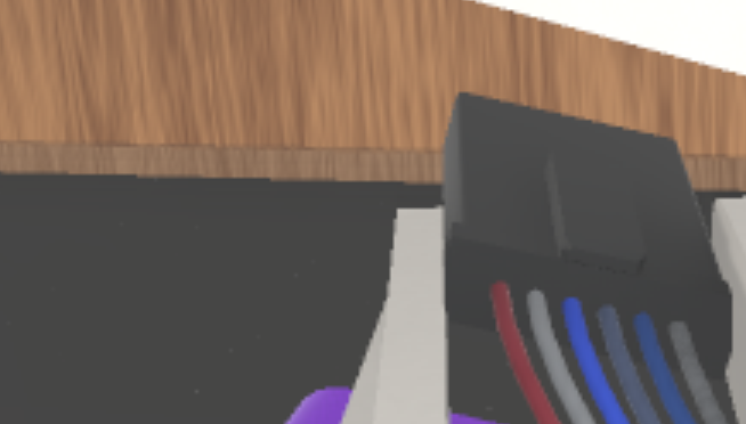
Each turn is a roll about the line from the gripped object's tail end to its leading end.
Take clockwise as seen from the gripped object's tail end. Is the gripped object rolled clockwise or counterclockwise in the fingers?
Clockwise
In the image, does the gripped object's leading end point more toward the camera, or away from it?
Away
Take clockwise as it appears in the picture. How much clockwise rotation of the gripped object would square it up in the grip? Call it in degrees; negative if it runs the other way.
-15
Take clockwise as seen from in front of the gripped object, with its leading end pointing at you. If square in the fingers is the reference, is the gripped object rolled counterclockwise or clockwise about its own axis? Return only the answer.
Counterclockwise
